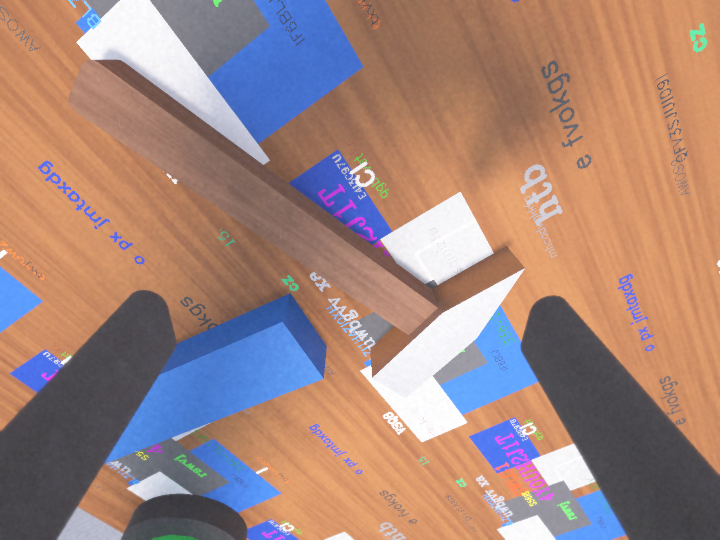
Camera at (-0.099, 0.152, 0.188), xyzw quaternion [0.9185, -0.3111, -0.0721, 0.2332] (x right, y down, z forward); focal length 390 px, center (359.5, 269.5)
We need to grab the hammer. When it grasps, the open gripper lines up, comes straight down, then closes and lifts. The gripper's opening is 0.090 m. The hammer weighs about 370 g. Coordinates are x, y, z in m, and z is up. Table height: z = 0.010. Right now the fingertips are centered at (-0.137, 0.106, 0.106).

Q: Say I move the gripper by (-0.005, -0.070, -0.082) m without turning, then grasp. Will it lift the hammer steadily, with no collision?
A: Yes

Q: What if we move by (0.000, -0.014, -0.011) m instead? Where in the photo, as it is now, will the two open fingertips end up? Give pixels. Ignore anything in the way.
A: (228, 329) and (529, 333)

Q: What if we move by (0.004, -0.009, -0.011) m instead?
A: (224, 310) and (532, 314)

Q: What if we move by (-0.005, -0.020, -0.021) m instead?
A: (238, 330) and (512, 333)
